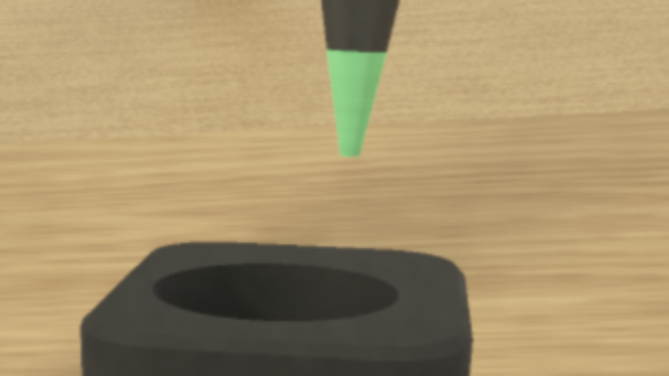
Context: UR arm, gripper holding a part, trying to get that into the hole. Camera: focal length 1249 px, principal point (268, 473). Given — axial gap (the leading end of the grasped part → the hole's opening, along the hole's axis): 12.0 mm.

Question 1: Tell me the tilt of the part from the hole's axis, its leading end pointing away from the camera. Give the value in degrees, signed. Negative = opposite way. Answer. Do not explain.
-1

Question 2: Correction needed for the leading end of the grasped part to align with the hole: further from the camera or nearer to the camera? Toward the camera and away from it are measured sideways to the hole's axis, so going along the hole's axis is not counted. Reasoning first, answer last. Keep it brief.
Leading end at (349, 156), hole at (275, 289)
Gap along the axis ≈ 12.0 mm
Pushed straight in, it lands at (343, 299)
Its miss has a component of 7.6 px nearer to the camera
Scale that way ≈ 2.72 px/mm
Offset = 7.6 / 2.72 = 2.8 mm
Answer: further

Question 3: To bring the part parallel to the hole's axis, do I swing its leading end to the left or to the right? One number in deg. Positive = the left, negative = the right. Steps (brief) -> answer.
Leading end at (349, 156)
10 mm back along its center line: (358, 26)
If it were straight, that would be at (356, 26)
The difference has a component of 2.3 px to the right
At about 12.64 px/mm, that's 2.3 / 12.64 = 0.2 mm
Its tail end leans asin(0.2 / 10) = 1° that way, so its leading end points to the left
Answer: -1

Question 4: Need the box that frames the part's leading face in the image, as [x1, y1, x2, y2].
[340, 154, 359, 157]

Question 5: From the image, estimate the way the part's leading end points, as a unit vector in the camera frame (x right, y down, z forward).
[-0.04, 0.93, 0.35]

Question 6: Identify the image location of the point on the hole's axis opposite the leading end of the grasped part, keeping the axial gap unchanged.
(279, 149)
